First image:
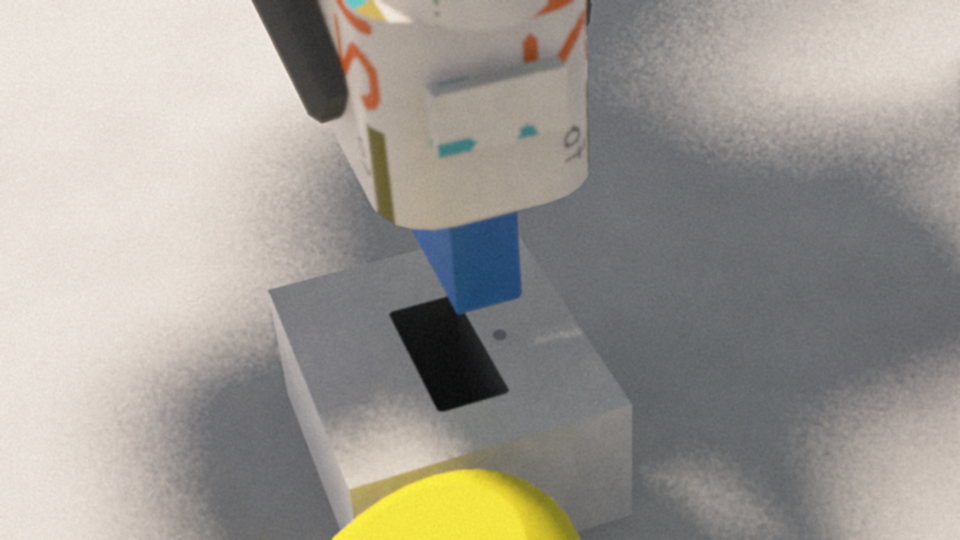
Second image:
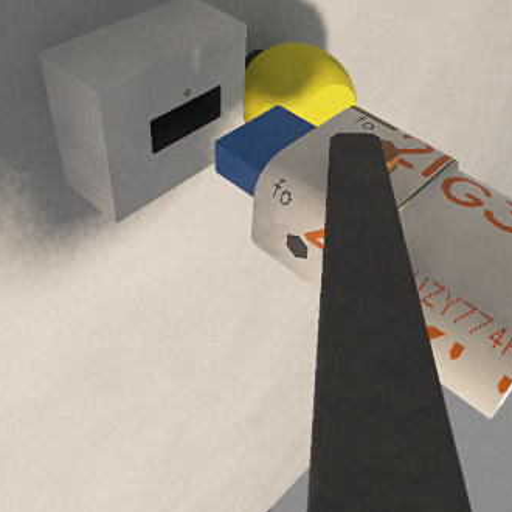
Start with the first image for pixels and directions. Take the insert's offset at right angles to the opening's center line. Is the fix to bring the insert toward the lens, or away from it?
Away from the lens, 2 mm.

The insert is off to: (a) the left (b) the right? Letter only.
b

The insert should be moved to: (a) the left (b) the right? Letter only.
a

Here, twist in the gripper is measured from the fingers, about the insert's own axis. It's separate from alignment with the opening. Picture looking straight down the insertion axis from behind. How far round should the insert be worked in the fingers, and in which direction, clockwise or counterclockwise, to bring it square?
7° counterclockwise

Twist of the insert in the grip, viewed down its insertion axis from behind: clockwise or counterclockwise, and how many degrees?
Clockwise 7°

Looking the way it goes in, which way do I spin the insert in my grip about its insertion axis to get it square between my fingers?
Counterclockwise
